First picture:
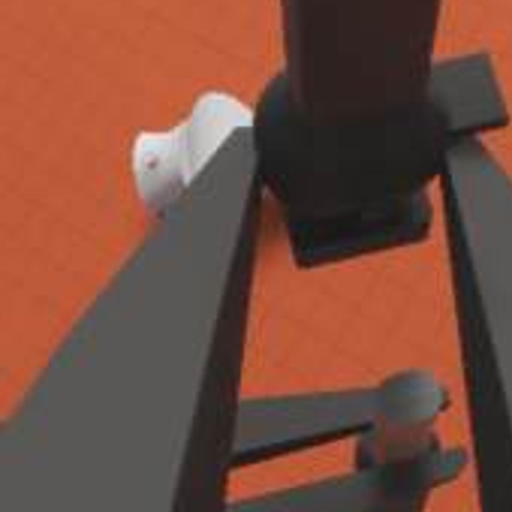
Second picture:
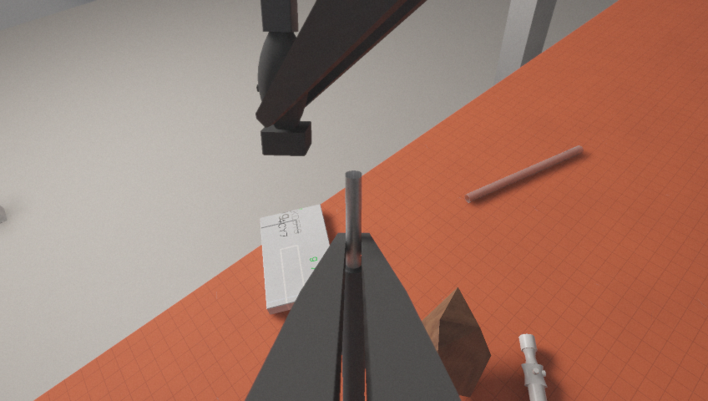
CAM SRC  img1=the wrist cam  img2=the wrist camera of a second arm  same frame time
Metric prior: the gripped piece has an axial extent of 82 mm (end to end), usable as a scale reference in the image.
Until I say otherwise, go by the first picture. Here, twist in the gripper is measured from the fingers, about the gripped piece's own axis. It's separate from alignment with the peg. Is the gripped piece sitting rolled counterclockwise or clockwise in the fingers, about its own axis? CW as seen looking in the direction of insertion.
counterclockwise

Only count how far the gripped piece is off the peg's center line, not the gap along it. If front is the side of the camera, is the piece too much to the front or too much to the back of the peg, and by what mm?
Too much to the back, 21.6 mm.

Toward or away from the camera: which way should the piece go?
Toward the camera

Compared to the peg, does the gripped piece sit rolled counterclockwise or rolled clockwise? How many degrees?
2° clockwise
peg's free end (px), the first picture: (408, 396)
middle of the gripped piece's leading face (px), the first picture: (349, 200)
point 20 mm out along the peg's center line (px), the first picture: (415, 358)
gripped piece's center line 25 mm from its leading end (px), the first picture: (352, 125)
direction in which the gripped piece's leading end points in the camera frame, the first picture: [0.01, 0.44, 0.90]
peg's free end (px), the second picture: (353, 174)
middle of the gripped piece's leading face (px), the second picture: (288, 148)
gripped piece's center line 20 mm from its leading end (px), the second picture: (285, 91)
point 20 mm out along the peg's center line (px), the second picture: (353, 121)
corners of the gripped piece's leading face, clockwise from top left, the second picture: (273, 141), (312, 142), (305, 156), (261, 155)
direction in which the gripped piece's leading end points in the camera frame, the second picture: [-0.02, 0.91, 0.42]
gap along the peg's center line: 10.3 mm
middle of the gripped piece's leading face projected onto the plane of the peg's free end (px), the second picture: (290, 175)
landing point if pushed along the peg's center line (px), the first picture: (349, 227)

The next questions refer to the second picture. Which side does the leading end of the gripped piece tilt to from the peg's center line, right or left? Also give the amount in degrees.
1° left

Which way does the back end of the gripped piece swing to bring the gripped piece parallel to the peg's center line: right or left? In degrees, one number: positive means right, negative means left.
-1
